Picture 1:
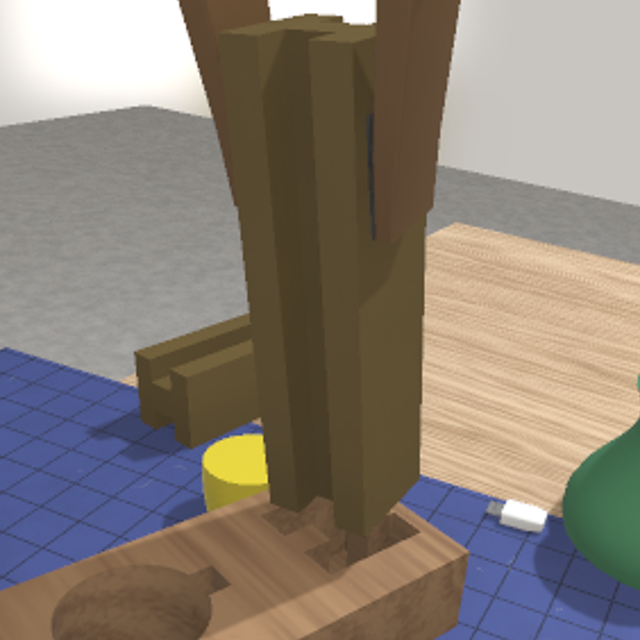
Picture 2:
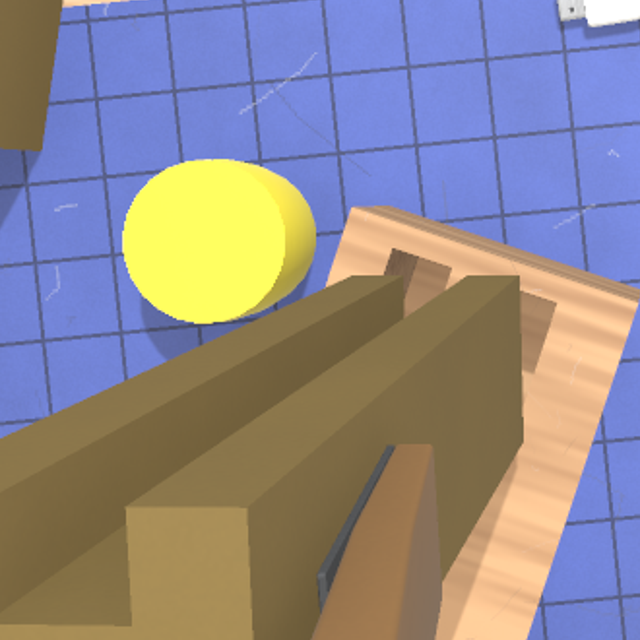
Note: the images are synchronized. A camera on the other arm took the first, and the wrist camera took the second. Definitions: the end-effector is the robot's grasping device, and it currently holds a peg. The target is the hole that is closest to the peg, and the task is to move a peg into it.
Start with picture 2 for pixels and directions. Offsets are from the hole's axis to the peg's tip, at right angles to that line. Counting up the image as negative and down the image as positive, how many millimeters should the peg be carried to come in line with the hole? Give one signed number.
+1.7 mm
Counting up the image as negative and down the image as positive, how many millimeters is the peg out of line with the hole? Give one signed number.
-1.7 mm
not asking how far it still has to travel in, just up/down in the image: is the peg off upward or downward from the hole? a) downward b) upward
b
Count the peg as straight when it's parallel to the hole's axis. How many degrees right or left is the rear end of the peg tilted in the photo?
3° left.
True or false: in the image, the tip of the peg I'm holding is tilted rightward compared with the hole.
True
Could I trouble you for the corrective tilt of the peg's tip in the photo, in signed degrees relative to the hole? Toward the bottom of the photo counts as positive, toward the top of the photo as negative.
+5°
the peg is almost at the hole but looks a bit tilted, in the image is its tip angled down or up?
its tip is angled up.
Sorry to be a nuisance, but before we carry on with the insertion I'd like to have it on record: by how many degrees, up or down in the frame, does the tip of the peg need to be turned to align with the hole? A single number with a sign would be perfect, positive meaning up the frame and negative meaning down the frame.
-5°
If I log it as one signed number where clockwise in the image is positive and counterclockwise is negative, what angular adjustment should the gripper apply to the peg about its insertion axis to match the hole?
19°
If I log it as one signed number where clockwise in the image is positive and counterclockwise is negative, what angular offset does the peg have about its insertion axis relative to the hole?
-19°
